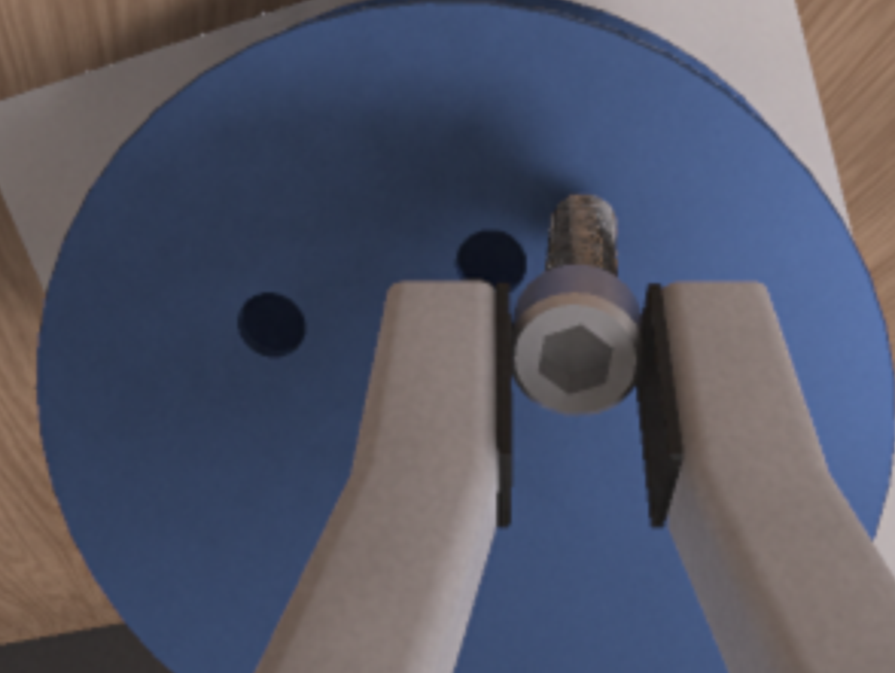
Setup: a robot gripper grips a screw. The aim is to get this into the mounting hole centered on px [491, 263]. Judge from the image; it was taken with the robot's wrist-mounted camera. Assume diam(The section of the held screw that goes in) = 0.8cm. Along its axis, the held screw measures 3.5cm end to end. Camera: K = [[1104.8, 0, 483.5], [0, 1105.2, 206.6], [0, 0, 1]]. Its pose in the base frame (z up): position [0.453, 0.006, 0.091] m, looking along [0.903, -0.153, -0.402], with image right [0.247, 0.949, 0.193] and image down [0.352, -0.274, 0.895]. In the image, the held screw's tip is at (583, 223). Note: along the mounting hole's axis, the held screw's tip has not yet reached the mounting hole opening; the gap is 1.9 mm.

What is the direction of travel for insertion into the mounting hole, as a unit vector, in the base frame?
[0.79, 0.00, -0.61]
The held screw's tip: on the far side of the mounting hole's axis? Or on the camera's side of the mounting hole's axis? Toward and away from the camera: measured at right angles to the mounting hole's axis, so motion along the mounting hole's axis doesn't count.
camera's side
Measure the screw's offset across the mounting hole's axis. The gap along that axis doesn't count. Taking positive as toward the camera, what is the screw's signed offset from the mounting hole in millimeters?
+7.0 mm
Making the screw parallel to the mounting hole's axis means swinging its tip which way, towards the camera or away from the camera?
away
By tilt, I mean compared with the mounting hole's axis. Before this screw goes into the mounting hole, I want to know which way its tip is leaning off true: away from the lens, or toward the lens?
Toward the lens
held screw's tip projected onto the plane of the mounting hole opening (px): (583, 219)
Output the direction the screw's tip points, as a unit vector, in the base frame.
[0.76, 0.05, -0.65]
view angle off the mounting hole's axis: 18.8°
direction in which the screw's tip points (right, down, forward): [0.11, -0.33, 0.94]
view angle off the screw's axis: 20.3°
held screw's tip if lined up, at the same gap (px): (490, 268)
